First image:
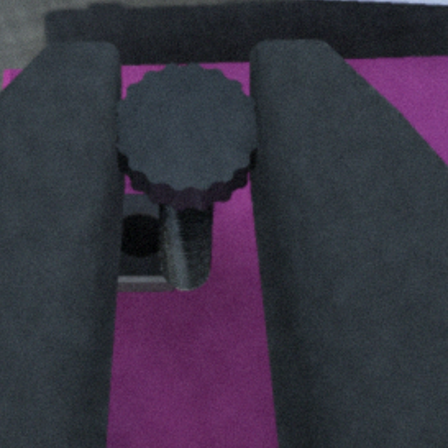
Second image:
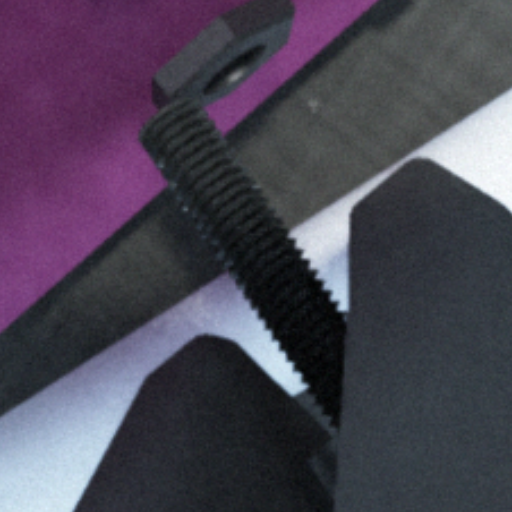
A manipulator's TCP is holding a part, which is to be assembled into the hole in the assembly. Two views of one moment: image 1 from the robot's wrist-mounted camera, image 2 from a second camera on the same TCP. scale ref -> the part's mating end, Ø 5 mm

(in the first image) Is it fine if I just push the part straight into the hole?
No. Swing the part's tail end 8° away from the camera, pivoting on its tip. Move the part 4 mm left and 4 mm away from the camera. Then slide it straight in.
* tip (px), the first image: [185, 268]
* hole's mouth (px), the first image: [140, 234]
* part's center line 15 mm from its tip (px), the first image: [186, 195]
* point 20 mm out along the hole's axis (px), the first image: [132, 108]
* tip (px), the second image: [167, 118]
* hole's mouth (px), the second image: [234, 69]
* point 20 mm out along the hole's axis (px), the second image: [421, 308]
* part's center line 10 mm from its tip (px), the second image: [251, 241]
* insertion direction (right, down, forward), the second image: [-0.59, -0.77, 0.22]
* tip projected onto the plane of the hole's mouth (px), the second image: [163, 113]
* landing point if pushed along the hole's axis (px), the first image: [185, 270]
